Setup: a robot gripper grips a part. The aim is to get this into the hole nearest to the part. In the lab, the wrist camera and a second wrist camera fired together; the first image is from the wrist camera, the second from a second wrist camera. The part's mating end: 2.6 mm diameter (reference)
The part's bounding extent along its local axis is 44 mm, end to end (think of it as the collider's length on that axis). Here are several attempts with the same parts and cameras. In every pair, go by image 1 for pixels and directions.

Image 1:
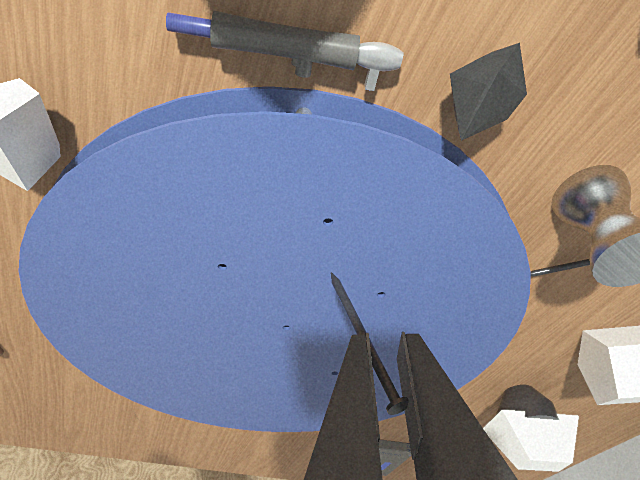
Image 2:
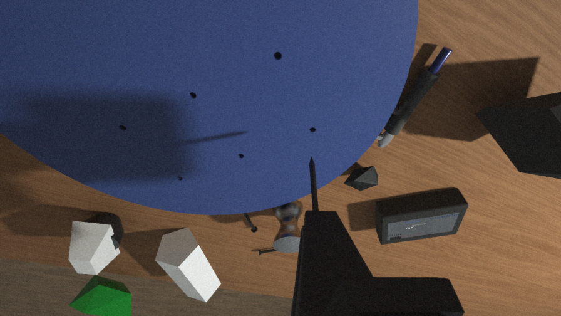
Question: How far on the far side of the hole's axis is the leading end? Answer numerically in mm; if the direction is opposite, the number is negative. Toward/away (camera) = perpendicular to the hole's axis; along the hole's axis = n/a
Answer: 2.8
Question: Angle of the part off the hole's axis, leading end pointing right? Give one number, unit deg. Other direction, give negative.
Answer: -19

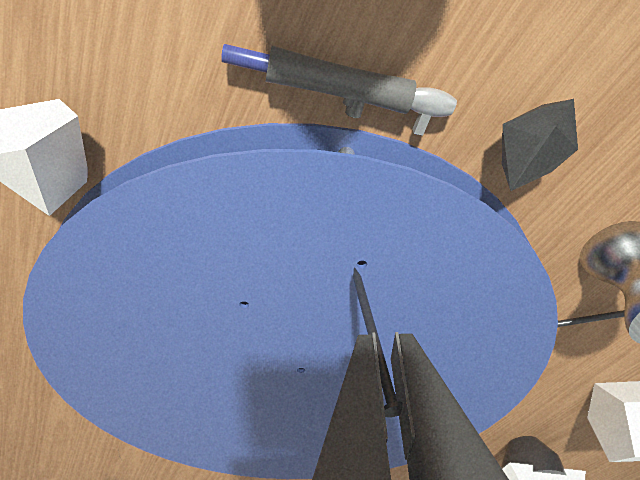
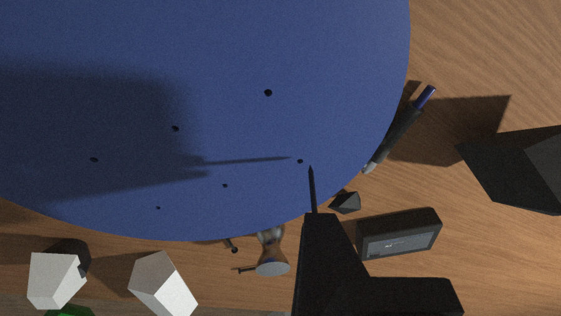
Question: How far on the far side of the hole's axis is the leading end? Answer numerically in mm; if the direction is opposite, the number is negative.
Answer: -4.2
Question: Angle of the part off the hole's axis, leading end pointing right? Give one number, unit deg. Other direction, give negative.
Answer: -7
